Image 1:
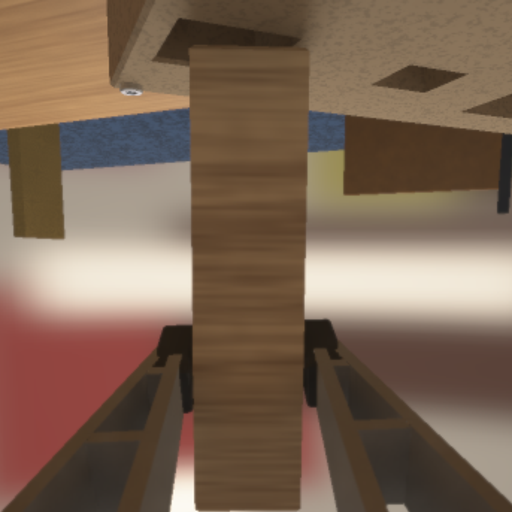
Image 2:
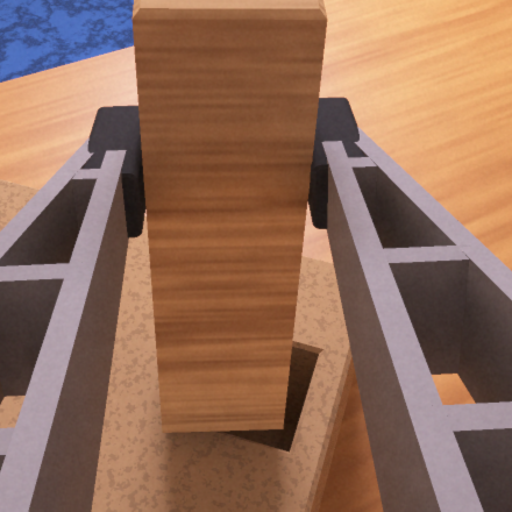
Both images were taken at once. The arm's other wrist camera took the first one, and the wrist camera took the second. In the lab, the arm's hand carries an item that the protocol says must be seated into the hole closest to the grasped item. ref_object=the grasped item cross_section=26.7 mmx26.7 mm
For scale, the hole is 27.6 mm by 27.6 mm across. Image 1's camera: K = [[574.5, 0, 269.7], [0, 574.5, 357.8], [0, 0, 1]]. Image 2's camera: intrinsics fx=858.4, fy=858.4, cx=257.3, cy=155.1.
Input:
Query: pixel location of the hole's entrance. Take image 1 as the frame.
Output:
(222, 50)
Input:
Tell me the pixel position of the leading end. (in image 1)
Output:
(249, 64)
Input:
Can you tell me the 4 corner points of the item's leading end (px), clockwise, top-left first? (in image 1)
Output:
(194, 44), (304, 47), (296, 81), (203, 79)
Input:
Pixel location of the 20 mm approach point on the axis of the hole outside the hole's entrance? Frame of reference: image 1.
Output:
(222, 135)
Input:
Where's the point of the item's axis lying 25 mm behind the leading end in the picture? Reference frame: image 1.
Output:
(249, 171)
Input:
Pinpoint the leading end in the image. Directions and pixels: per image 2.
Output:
(221, 381)
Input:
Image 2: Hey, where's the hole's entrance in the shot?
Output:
(249, 382)
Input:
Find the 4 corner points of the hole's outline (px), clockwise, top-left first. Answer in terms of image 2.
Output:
(213, 322), (319, 351), (289, 449), (174, 415)
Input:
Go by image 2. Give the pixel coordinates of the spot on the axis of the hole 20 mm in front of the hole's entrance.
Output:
(251, 332)
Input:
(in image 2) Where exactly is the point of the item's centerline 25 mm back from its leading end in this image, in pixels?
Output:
(222, 315)
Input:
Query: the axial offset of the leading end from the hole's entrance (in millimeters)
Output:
3.8
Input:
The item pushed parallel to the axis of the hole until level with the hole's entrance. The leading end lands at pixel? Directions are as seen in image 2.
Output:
(221, 390)
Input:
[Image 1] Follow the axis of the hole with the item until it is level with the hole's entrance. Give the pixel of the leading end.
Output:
(249, 48)
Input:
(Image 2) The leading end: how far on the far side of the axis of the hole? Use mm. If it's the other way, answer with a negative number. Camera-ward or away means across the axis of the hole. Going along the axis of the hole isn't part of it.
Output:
-2.3
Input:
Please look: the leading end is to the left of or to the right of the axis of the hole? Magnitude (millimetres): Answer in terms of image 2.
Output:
6.6 mm left
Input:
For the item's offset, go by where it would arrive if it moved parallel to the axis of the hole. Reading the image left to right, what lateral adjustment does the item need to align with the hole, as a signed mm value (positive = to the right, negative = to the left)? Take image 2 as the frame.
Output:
+6.6 mm
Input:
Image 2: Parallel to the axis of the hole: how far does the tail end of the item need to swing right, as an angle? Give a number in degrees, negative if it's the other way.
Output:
-0.2
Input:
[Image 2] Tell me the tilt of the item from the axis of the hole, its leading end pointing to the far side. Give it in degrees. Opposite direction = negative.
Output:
0.1
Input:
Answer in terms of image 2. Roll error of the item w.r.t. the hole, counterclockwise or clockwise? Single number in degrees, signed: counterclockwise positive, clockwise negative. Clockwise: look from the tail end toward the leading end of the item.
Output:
20.1
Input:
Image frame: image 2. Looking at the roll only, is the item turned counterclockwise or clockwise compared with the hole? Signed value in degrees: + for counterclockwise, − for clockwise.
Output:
20.1
